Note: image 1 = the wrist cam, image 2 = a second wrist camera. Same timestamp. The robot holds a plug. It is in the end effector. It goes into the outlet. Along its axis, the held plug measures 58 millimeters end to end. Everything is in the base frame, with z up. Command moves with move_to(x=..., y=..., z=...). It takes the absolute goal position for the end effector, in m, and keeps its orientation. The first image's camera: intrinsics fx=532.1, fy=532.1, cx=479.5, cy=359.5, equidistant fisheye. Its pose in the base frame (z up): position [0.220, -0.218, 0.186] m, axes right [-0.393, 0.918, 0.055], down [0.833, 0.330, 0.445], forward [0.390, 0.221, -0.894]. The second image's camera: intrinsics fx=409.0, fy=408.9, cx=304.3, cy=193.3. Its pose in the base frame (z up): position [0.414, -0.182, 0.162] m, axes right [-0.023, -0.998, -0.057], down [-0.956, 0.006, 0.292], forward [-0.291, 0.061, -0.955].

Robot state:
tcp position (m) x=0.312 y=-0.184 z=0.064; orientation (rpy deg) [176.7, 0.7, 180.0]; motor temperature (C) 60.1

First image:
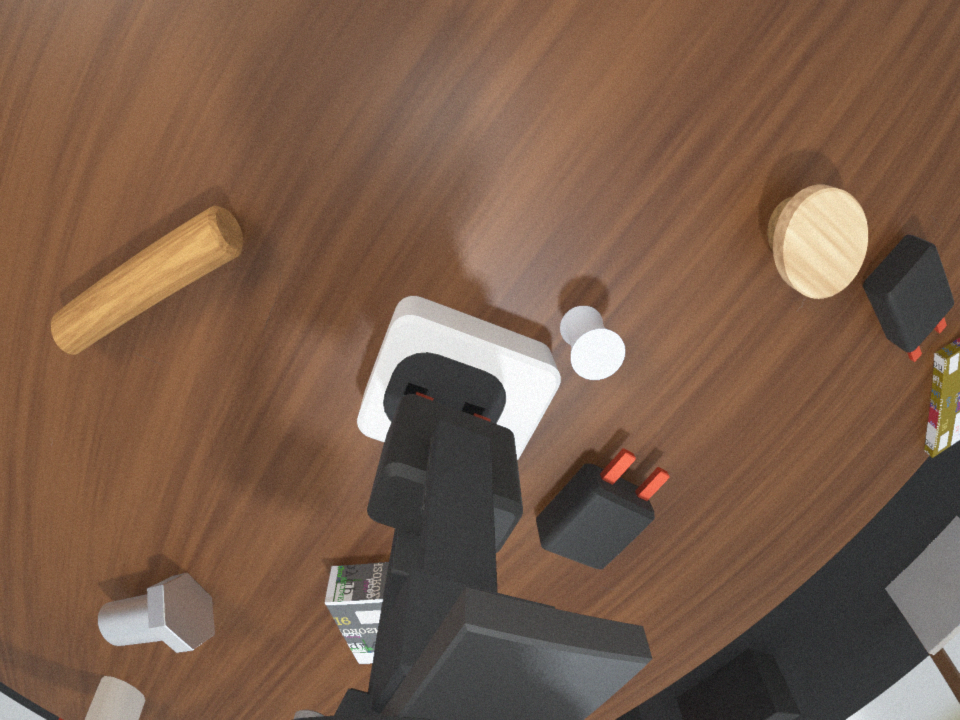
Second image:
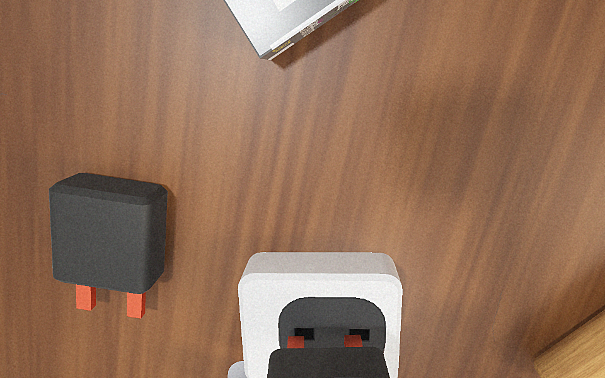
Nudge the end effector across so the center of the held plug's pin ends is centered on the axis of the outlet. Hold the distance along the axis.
move_to(x=0.312, y=-0.187, z=0.064)
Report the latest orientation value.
[176.7, 0.7, 180.0]
